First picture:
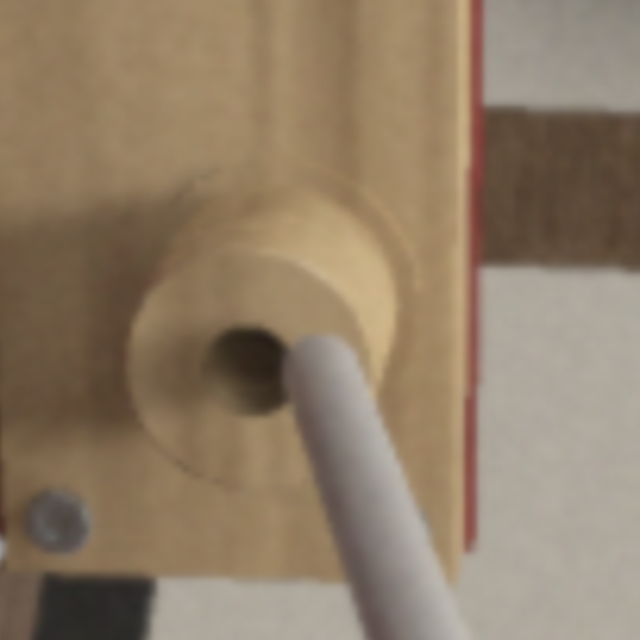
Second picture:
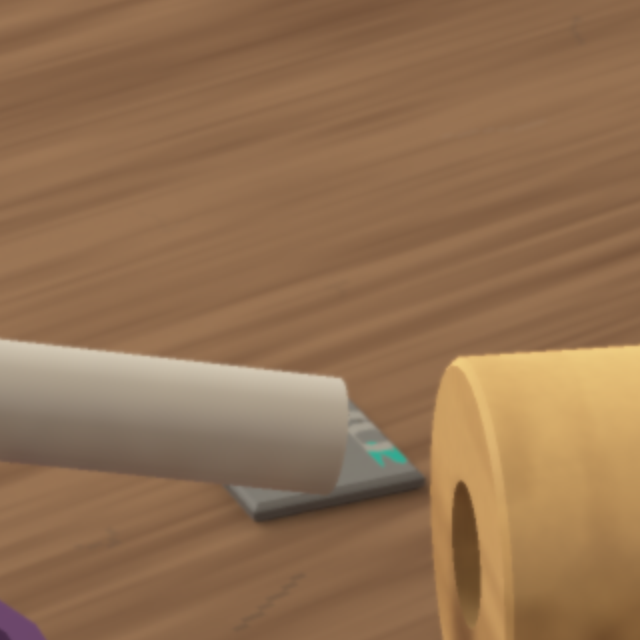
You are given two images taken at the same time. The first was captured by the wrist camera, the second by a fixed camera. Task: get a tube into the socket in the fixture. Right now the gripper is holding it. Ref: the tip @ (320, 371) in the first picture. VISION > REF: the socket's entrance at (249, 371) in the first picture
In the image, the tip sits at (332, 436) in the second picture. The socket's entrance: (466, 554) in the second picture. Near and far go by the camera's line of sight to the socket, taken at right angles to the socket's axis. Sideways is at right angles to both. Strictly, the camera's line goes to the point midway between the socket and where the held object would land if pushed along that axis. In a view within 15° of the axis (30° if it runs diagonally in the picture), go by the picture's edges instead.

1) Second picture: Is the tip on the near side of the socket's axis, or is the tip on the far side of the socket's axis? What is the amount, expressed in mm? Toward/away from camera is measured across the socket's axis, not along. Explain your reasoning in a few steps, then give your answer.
The second picture: tip at (332, 436), socket at (466, 554)
The first picture: tip at (320, 371), socket at (249, 371)
Let g be the gap along the axis, d the offset away from the second picture's camera, and s the offset downward in the second picture
s ≈ -6.7 mm
In the second picture it looks 6.5 mm out along the axis: 0.98 g + 0.18 d = 6.5
In the first picture it looks 5.1 mm across the axis (right is positive): -0.78 d - 0.62 s = 5.1
Solving: g = 6.9 mm, d = -1.2 mm
Answer: Near side, 1.2 mm
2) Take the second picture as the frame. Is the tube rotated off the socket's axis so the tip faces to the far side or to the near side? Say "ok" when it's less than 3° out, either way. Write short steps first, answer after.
If it were straight, the tube would be seen about 81° from end-on
It's seen about 76° from end-on
Its back end leans 81 - 76 = 5° to the near side, so its tip points to the far side
Answer: Far side
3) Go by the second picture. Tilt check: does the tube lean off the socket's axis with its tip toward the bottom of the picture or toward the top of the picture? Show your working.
Tip at (332, 436)
10 mm back along its center line: (143, 416)
If it were straight, that would be at (140, 449)
The difference has a component of 33.2 px toward the top of the picture
At about 19.4 px/mm, that's 33.2 / 19.4 = 1.7 mm
Its back end leans asin(1.7 / 10) = 10° that way, so its tip points toward the bottom of the picture
Answer: Down
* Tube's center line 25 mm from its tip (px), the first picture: (355, 471)
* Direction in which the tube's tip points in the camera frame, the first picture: [-0.20, -0.43, 0.88]
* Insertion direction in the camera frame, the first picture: [0.00, -0.43, 0.90]
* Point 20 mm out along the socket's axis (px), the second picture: (84, 584)
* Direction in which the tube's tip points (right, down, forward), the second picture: [0.92, 0.10, 0.37]
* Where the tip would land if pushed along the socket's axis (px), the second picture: (460, 427)
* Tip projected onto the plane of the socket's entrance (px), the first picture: (328, 347)
